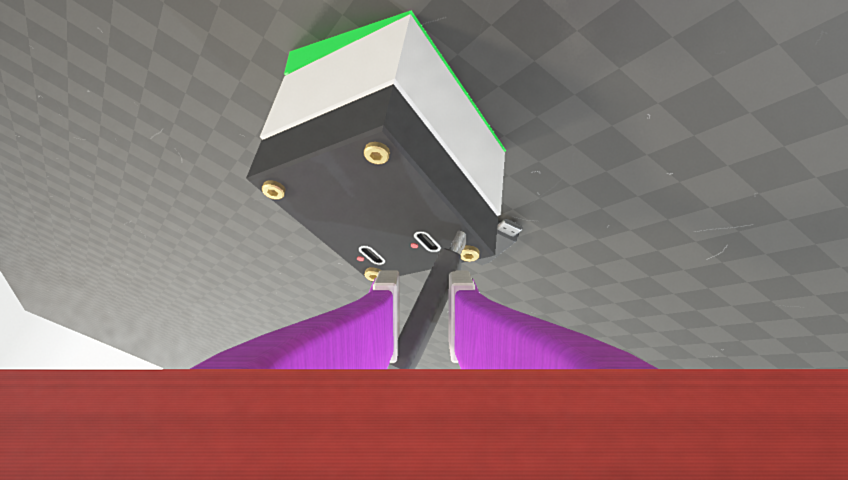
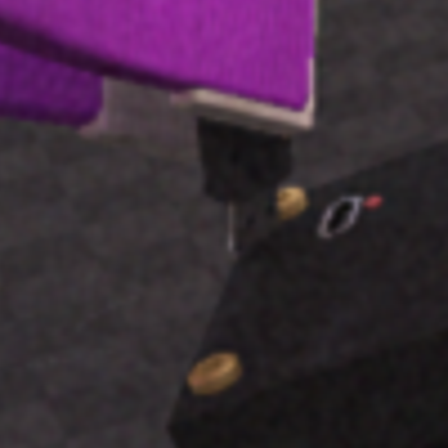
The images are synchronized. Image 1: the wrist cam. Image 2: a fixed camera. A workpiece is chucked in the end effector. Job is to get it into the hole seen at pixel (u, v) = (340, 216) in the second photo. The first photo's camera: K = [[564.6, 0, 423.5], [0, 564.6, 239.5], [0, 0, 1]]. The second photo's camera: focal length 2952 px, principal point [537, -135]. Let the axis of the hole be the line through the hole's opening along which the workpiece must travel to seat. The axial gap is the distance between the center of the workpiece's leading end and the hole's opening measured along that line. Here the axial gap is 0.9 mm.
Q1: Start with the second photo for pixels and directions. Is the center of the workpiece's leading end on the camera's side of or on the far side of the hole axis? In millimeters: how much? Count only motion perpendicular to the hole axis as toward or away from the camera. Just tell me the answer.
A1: 4.0 mm to the far side
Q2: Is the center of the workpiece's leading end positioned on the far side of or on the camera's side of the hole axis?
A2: far side
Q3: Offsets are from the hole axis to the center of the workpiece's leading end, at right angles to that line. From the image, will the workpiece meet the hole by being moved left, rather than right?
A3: No
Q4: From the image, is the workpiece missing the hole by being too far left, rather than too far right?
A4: Yes
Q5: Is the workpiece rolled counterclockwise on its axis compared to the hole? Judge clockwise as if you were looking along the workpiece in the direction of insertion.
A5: no
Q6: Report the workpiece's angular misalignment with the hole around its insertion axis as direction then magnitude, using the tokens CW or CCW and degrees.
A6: CW 32
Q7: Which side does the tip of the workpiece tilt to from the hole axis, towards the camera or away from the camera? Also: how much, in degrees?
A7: 8° away
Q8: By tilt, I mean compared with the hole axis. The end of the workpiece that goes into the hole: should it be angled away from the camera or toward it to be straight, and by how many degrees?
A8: Toward the camera, 8°
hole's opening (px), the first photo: [427, 241]
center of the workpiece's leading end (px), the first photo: [462, 237]
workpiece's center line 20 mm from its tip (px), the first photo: [432, 300]
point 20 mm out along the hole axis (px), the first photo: [417, 304]
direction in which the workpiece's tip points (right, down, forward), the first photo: [0.41, -0.83, 0.37]
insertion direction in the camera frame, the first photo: [0.13, -0.82, 0.56]
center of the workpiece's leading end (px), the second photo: [255, 237]
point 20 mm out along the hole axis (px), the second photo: [272, 71]
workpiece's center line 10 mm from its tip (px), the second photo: [247, 162]
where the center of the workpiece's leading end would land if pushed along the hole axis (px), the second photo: [258, 244]
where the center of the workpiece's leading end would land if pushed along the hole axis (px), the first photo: [462, 234]
